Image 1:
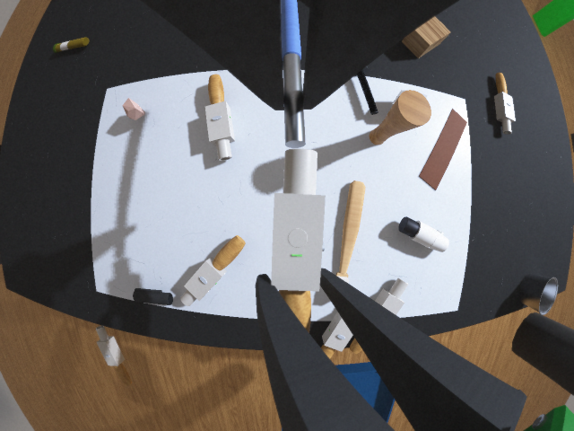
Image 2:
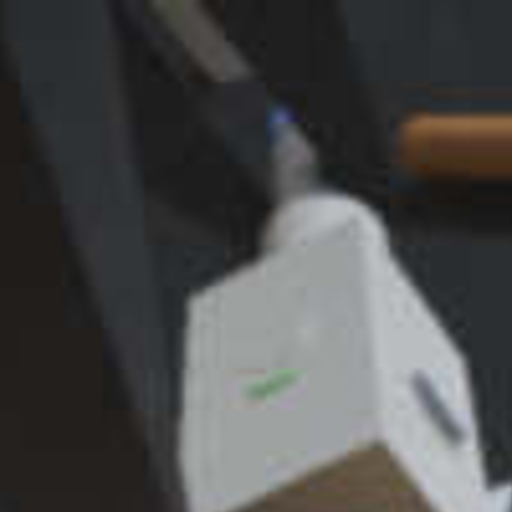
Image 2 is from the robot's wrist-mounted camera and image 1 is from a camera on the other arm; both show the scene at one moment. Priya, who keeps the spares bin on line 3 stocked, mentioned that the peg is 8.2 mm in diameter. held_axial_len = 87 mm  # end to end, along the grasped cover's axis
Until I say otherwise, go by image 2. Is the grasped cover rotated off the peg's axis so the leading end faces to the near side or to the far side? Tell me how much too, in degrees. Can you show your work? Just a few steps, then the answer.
If it were straight, the grasped cover would be seen about 19° from end-on
It's seen about 30° from end-on
Its rear end leans 30 - 19 = 11° to the far side, so its leading end points to the near side
Answer: Near side, 11°

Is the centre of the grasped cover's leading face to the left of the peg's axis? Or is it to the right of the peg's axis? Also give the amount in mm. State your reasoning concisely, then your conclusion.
Leading end at (323, 245), peg at (307, 248)
Gap along the axis ≈ 3.4 mm
Pushed straight on, it lands at (322, 236)
Its miss has a component of 16.0 px right
Scale that way ≈ 9.59 px/mm
Offset = 16.0 / 9.59 = 1.7 mm
Answer: Right, 1.7 mm
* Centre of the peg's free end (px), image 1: (295, 144)
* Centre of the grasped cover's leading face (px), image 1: (301, 151)
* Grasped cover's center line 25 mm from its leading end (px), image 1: (298, 215)
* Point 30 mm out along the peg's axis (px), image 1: (298, 219)
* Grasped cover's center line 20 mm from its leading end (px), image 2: (330, 346)
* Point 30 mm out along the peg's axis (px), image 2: (309, 351)
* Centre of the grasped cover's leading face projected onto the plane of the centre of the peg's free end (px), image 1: (300, 143)
